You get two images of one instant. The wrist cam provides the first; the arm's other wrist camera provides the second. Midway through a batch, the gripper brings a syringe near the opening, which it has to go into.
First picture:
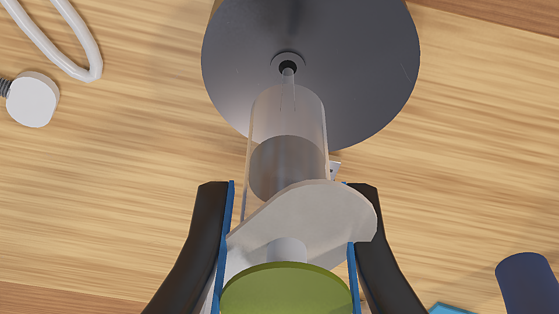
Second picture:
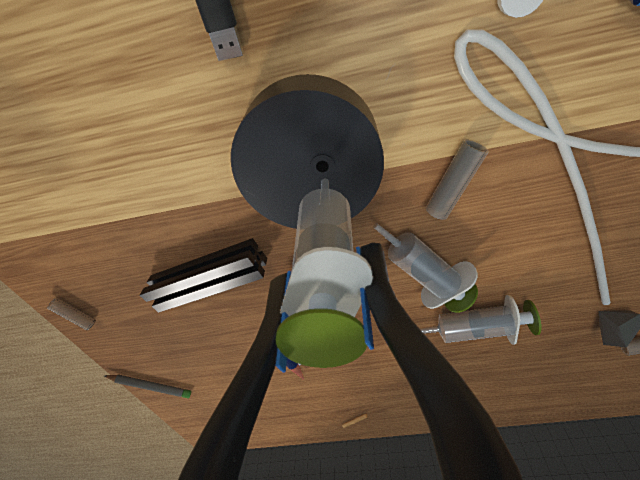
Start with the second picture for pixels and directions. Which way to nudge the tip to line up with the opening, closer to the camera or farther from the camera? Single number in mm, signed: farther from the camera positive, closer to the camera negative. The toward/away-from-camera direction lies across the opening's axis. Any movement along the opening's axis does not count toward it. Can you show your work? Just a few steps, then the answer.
The second picture: tip at (325, 181), opening at (322, 166)
The first picture: tip at (288, 72), opening at (287, 68)
Let g be the gap along the axis, d the offset away from the second picture's camera, and s the offset to the right in the second picture
s ≈ 1.6 mm
In the second picture it looks 7.2 mm out along the axis: 0.46 g + 0.89 d - 0.01 s = 7.2
In the first picture it looks 1.5 mm out along the axis: 0.5 g - 0.77 d - 0.39 s = 1.5
Solving: g = 9.3 mm, d = 3.3 mm
Final answer: -3.3

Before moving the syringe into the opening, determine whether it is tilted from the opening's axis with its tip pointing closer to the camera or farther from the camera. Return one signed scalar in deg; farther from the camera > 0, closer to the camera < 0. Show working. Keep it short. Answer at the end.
If it were straight, the syringe would be seen about 30° from end-on
It's seen about 30° from end-on
Its tail end leans 30 - 30 = 0°
Final answer: 0

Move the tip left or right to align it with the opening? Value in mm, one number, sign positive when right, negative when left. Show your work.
Tip at (325, 181), opening at (322, 166)
Gap along the axis ≈ 9.2 mm
Pushed straight in, it lands at (325, 172)
Its miss has a component of 3.1 px right
Scale that way ≈ 2.0 px/mm
Offset = 3.1 / 2.0 = 1.6 mm
Final answer: -1.6
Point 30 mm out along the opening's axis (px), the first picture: (287, 117)
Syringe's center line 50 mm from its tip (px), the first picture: (287, 172)
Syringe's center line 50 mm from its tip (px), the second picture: (323, 249)
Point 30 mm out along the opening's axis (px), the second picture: (321, 199)
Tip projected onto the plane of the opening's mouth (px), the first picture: (288, 58)

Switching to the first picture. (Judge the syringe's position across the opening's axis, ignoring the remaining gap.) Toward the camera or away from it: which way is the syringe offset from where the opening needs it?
Toward

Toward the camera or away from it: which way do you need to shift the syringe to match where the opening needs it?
Away
